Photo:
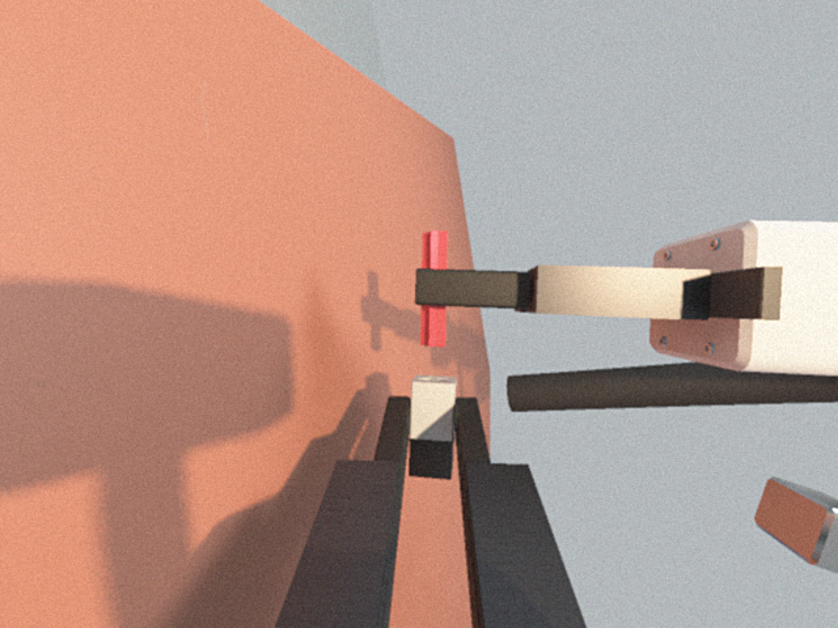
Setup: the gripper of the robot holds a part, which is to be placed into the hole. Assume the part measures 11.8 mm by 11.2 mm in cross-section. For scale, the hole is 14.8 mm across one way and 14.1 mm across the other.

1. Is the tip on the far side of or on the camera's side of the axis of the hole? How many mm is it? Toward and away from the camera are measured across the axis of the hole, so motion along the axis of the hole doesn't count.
Unclear from this view: probably between 4.0 mm to the camera's side and 9.0 mm to the far side. I'd look again from closer, or from another side.
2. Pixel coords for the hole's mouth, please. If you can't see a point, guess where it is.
(434, 379)
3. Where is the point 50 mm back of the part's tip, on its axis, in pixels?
(436, 234)
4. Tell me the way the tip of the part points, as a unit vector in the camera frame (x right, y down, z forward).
[-0.02, 1.00, 0.02]
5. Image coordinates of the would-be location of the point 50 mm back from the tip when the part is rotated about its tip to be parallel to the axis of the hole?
(437, 234)
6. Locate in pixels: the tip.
(434, 345)
